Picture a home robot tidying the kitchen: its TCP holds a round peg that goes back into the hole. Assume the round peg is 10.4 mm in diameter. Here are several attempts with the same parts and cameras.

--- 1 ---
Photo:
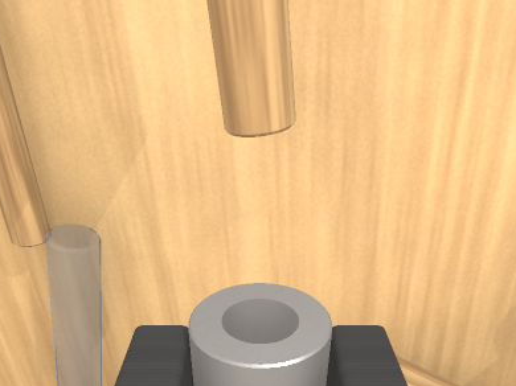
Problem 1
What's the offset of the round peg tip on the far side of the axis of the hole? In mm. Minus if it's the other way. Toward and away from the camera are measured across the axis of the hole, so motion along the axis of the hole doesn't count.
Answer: 8.4
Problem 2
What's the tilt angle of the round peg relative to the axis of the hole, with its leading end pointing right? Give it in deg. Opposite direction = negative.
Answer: 7
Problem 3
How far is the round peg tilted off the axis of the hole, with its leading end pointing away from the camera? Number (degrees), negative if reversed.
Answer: -4
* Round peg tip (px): (260, 127)
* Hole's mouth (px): (260, 320)
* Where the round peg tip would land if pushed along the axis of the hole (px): (259, 292)
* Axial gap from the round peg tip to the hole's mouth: 28.0 mm

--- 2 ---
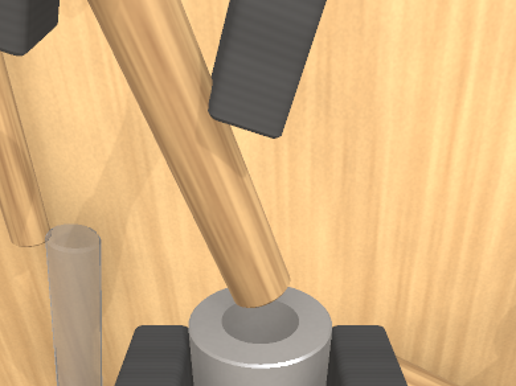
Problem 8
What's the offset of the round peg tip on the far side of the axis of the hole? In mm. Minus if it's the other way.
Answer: 5.6
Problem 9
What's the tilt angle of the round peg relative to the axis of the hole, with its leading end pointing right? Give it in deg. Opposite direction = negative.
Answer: 21
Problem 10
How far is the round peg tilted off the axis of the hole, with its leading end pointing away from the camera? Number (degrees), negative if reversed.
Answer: 1
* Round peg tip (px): (262, 290)
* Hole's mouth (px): (260, 320)
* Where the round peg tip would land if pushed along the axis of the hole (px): (262, 301)
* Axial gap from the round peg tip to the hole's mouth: 2.3 mm

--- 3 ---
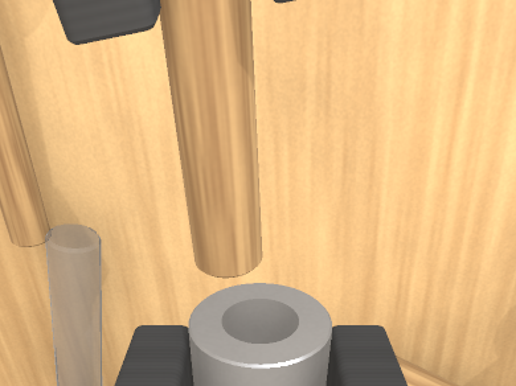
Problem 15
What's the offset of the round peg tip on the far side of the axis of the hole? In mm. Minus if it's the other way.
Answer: -0.1
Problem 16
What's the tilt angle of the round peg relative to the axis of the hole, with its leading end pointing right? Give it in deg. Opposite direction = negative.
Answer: 3
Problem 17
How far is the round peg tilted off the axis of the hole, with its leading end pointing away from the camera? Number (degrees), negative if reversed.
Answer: 3
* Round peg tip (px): (228, 260)
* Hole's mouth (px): (260, 320)
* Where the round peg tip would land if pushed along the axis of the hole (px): (230, 321)
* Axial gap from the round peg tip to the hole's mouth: 11.3 mm
